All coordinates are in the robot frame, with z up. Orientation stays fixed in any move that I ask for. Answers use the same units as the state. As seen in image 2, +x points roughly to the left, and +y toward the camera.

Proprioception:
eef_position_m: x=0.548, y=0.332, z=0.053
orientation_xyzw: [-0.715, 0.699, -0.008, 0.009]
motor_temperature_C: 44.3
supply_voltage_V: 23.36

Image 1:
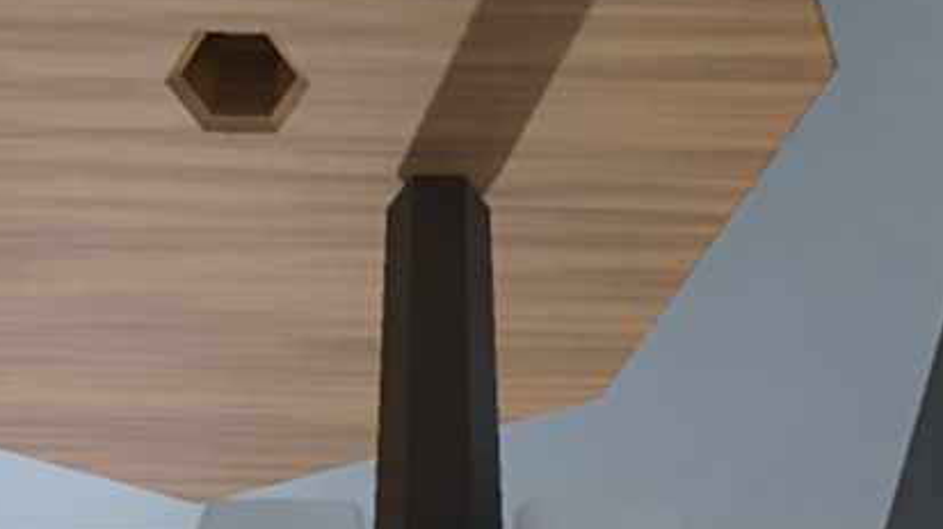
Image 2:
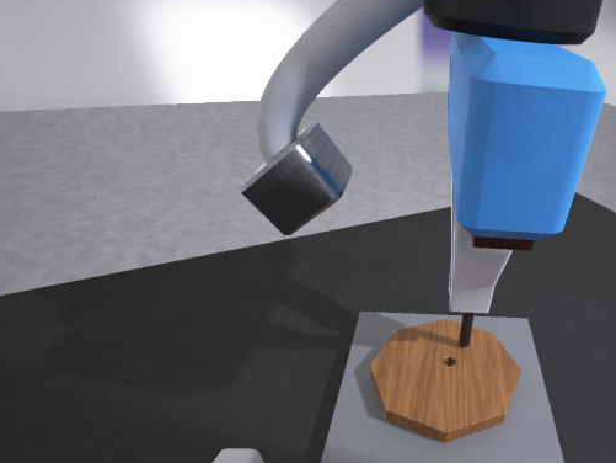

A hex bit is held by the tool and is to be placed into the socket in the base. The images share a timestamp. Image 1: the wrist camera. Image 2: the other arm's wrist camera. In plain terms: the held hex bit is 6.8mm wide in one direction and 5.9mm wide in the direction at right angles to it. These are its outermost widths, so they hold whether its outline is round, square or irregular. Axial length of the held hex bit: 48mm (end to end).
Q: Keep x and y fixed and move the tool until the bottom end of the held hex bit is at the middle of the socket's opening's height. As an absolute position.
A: x=0.548, y=0.332, z=0.052
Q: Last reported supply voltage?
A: 23.36 V
